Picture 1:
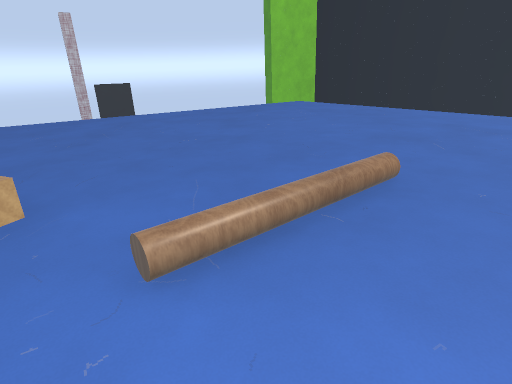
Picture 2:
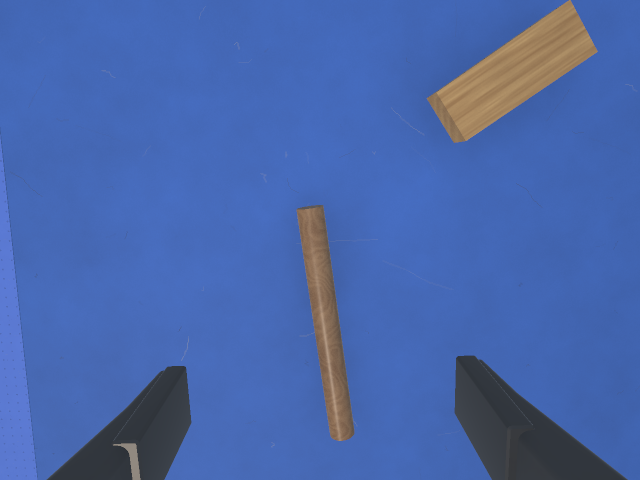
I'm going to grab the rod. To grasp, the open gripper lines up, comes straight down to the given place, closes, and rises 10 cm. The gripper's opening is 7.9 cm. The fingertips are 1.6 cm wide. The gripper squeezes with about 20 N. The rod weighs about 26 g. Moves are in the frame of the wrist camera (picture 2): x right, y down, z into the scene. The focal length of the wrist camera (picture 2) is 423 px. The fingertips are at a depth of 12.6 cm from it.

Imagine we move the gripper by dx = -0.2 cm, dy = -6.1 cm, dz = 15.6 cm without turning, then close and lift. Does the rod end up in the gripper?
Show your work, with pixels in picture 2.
Open fingertips: (258, 217) and (376, 213)
Their height above the table: 0.8 cm
Way in: clear.
The fingers overlap it by 1.0 cm from their tips.
Width at the pads: 1.9 cm
Once gripped, the pads press on it head-on.
Weight: about 26 g
Center of mass: (326, 325), 7.8 cm horizontally from the middle of where it's gripped
The pads can hold that.
Answer: Yes.
